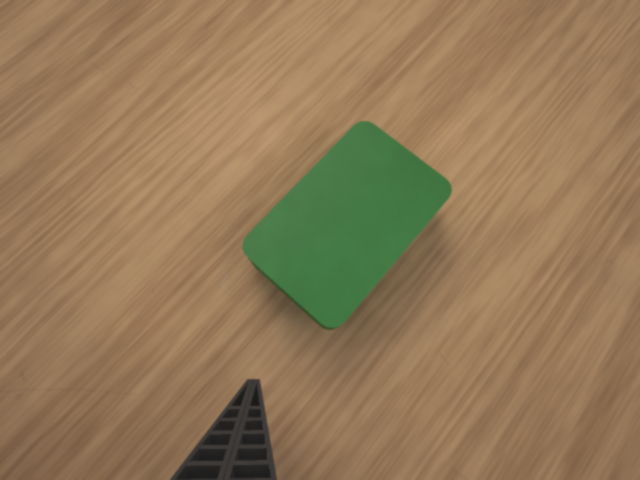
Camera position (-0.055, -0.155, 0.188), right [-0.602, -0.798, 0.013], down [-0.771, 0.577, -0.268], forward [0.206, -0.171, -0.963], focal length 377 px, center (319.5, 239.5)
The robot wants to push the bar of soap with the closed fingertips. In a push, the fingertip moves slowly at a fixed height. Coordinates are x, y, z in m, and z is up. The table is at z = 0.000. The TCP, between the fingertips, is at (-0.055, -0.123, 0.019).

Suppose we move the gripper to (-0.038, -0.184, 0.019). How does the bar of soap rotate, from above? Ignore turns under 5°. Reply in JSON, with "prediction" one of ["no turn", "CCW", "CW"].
{"prediction": "CCW"}
